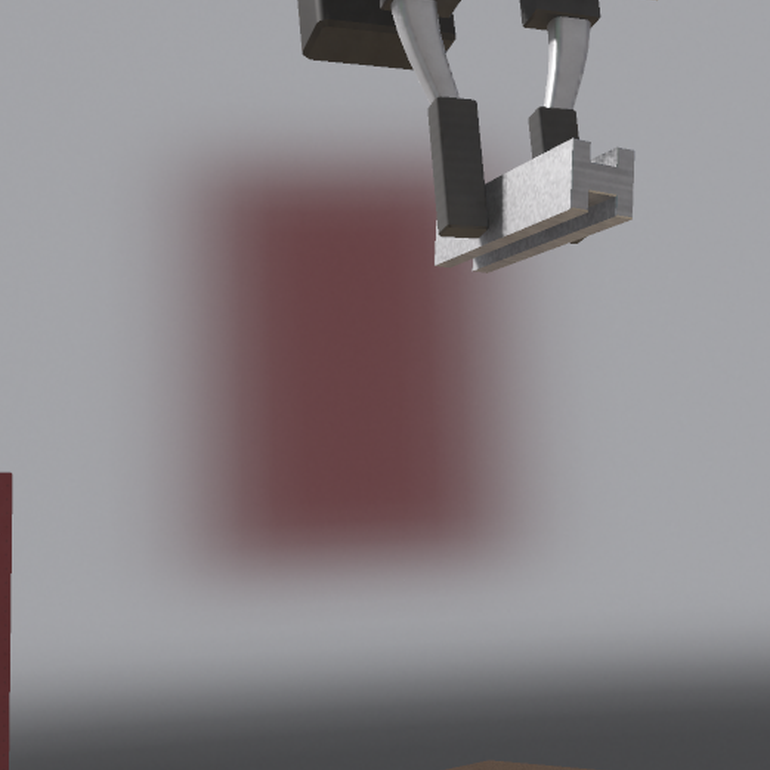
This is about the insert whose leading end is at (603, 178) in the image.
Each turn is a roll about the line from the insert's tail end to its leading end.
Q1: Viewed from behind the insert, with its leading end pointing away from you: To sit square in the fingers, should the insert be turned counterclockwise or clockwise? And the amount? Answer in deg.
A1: 5 degrees clockwise
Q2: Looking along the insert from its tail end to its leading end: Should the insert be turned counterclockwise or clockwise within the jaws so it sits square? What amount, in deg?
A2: 5 degrees clockwise
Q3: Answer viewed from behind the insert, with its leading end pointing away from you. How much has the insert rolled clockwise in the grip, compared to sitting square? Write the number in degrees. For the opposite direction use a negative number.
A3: -5
